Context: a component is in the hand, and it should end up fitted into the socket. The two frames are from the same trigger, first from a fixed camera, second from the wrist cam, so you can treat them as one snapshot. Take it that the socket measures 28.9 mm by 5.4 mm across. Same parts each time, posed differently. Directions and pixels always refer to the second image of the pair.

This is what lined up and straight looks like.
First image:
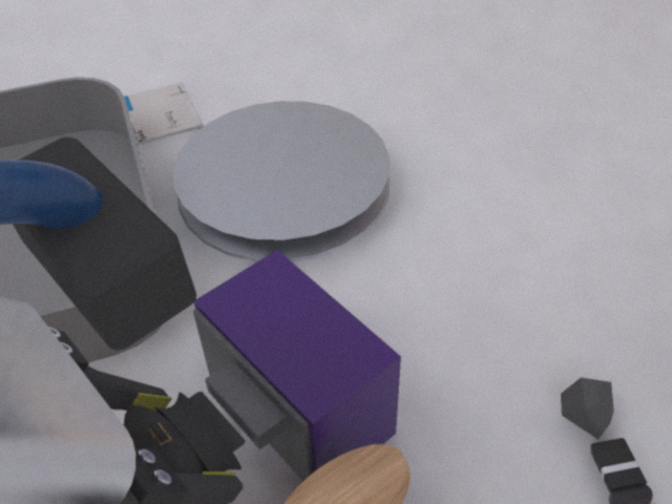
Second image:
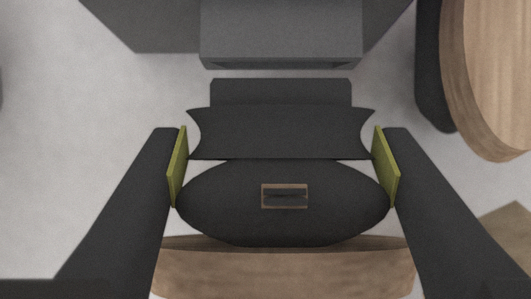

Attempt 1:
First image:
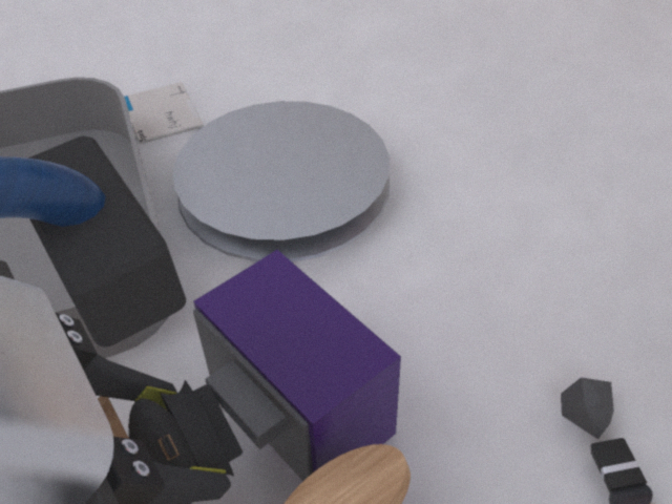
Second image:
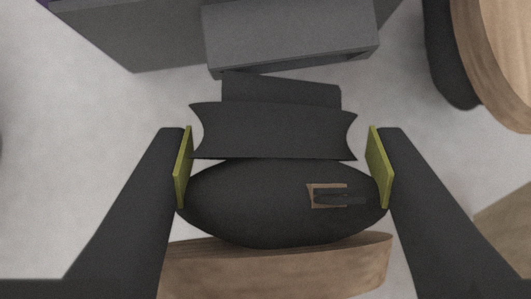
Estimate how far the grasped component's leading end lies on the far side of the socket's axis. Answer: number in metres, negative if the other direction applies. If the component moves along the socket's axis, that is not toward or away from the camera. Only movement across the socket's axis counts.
0.004
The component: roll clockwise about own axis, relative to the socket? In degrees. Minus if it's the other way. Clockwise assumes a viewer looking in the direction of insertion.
30
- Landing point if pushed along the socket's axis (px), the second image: (278, 72)

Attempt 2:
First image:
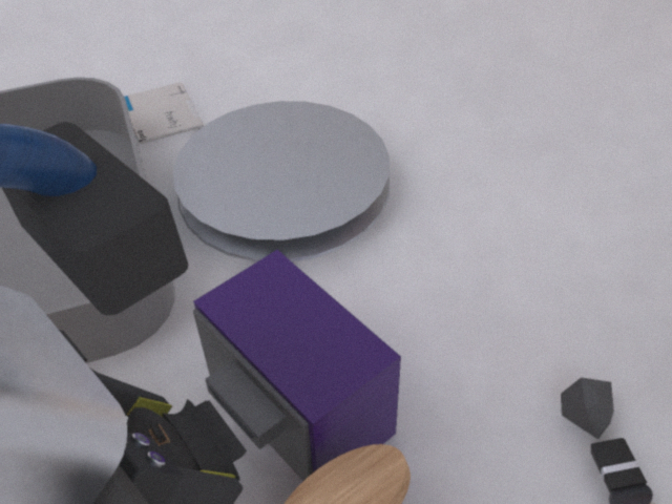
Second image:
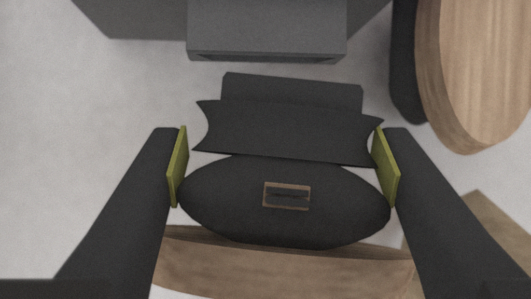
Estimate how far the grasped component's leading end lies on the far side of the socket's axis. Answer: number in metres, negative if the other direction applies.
-0.001
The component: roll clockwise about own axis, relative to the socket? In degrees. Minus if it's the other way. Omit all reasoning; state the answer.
-6
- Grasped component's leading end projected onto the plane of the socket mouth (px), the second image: (292, 57)

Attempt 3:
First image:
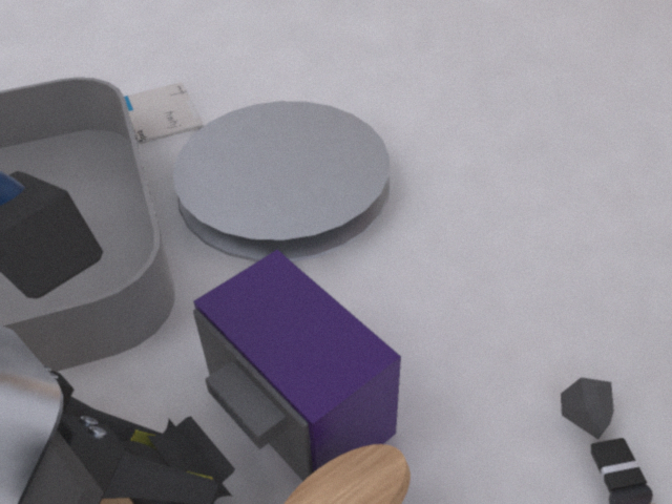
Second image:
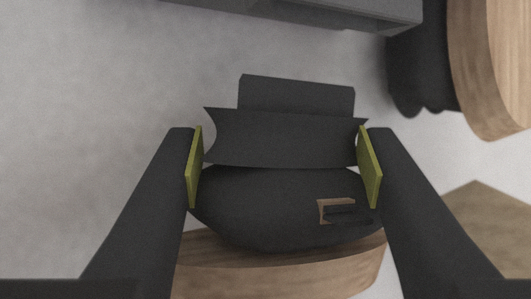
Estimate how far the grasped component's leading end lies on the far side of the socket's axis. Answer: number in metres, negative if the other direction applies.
0.010
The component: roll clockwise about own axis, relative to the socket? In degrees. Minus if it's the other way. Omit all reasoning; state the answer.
7
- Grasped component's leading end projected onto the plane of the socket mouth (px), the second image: (295, 37)

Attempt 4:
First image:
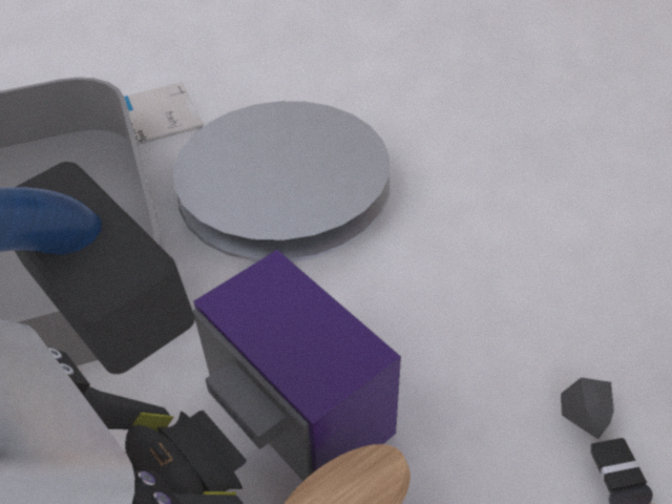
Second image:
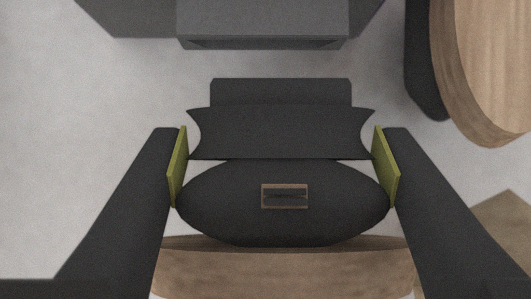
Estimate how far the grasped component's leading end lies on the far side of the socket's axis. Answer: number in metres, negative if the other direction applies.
0.005
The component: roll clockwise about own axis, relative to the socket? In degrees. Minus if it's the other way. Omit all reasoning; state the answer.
-1
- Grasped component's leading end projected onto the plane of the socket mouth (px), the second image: (280, 51)

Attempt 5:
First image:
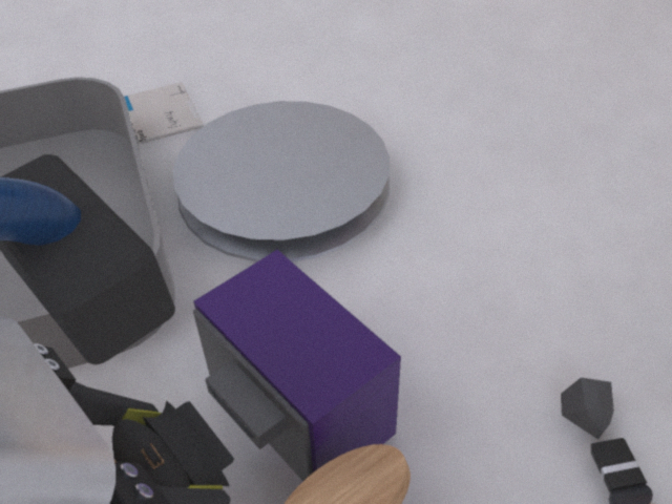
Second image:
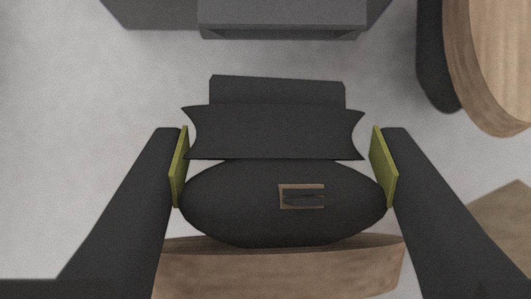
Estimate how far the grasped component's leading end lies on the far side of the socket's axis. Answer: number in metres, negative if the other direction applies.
0.003
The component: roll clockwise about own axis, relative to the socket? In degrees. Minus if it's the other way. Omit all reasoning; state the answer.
12
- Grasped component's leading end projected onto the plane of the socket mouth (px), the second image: (276, 39)
